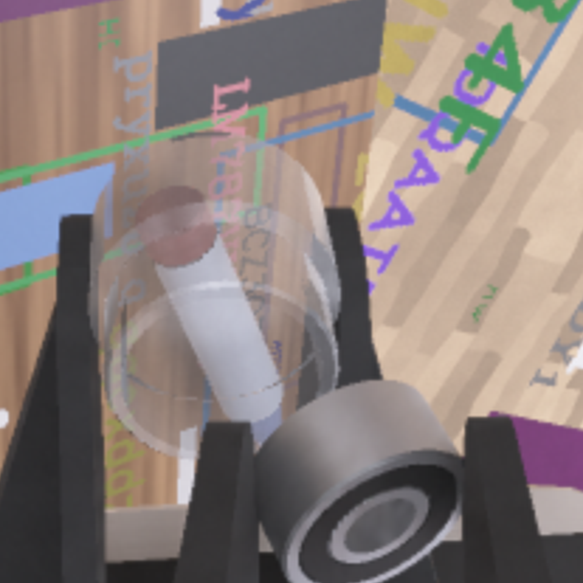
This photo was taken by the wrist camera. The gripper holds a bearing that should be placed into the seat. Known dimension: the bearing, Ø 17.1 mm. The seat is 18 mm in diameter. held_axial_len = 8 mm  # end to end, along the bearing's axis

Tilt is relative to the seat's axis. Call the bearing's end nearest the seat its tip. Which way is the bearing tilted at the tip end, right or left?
Left
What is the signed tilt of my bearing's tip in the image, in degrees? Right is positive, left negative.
-17°
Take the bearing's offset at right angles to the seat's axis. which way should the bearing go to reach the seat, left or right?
left
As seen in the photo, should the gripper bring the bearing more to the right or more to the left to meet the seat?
It should bring it more to the left.
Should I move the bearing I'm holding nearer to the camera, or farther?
I should move it nearer.
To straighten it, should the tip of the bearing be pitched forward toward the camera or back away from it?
The tip should be pitched back away from the camera.
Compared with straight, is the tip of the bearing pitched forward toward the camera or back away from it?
The tip is pitched forward toward the camera.
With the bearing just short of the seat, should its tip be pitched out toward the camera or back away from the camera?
Back away from the camera
